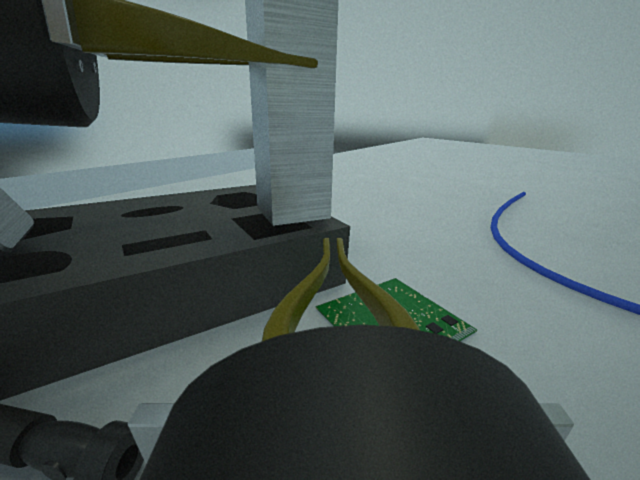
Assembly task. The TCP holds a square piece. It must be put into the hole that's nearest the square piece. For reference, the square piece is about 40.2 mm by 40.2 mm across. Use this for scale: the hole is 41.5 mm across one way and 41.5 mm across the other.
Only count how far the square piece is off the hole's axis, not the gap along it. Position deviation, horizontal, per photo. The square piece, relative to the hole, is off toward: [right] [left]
Right
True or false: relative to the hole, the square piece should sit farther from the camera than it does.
False
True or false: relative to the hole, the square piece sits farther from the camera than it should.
True
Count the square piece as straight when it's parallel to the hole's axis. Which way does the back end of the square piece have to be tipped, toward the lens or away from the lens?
Toward the lens
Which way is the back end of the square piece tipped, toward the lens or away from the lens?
Away from the lens
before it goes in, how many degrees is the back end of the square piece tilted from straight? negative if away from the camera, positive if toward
-2°
